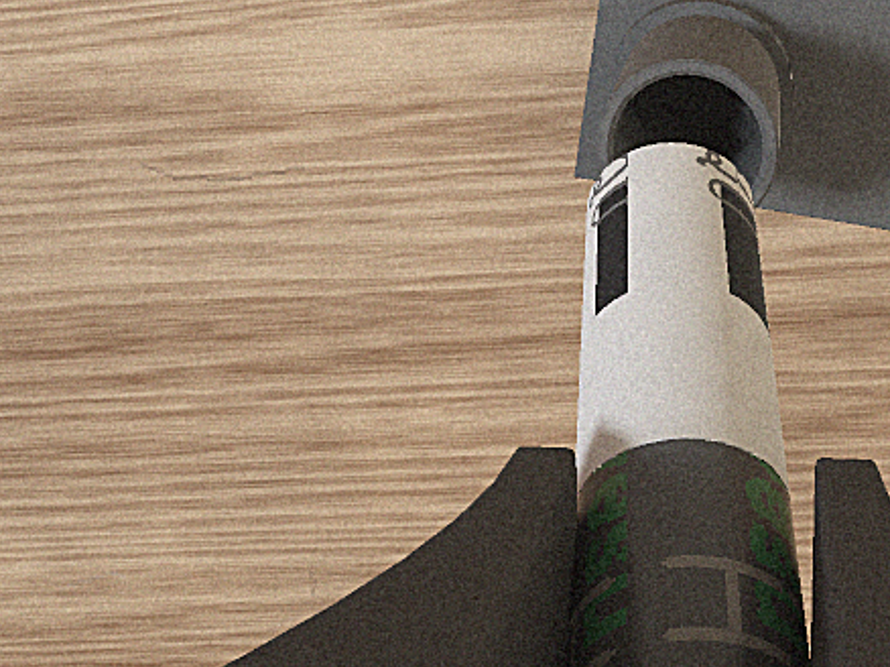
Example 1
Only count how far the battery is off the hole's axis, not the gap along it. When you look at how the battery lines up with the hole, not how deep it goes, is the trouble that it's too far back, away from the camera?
No
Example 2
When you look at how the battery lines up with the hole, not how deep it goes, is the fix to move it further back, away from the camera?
Yes
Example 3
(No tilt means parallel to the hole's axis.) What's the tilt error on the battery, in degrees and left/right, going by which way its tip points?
9.3° left
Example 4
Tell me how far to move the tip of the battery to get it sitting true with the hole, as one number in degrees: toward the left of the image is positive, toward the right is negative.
-9.3°
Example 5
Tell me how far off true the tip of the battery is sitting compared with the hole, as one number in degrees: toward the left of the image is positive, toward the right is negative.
9.3°
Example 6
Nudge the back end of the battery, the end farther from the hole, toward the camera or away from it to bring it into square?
Toward the camera
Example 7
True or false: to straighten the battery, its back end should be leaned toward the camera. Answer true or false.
true
